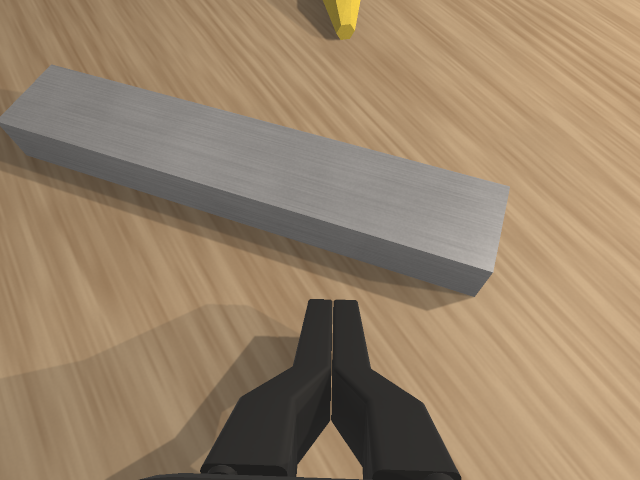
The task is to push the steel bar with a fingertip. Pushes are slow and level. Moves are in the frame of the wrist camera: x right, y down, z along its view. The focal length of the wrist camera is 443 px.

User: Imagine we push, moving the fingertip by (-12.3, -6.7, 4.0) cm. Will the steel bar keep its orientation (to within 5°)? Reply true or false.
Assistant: true
